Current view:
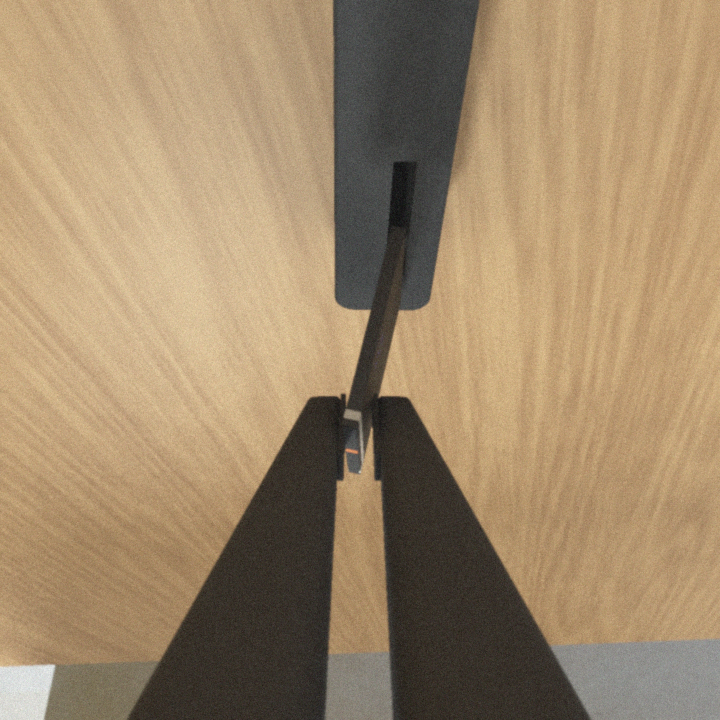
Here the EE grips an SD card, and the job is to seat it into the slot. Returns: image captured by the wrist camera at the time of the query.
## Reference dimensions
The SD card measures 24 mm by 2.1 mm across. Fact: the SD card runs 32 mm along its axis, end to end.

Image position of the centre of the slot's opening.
[399, 223]
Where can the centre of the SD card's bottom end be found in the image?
[396, 267]
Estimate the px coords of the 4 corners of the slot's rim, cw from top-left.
[393, 161], [417, 161], [404, 276], [384, 275]
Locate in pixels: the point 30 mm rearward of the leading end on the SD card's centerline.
[355, 440]
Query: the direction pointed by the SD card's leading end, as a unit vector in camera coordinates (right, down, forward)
[0.22, -0.90, 0.37]
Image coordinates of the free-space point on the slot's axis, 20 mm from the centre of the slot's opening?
[403, 325]
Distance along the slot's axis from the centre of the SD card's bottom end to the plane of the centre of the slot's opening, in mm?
3.7 mm
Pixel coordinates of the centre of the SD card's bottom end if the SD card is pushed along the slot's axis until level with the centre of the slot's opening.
[396, 250]
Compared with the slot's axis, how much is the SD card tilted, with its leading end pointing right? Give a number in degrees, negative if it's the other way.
14
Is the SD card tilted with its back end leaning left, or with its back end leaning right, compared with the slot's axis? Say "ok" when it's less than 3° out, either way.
left
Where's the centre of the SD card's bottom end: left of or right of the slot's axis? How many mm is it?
left, 0.7 mm
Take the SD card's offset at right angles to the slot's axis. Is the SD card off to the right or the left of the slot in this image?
The left
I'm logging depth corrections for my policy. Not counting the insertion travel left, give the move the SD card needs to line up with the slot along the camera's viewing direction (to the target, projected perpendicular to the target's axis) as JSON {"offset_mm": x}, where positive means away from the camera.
{"offset_mm": -6.1}
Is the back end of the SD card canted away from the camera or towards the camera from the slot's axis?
away
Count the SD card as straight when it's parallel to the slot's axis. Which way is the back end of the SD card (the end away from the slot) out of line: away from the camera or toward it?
Away from the camera
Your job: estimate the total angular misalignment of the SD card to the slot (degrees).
17°
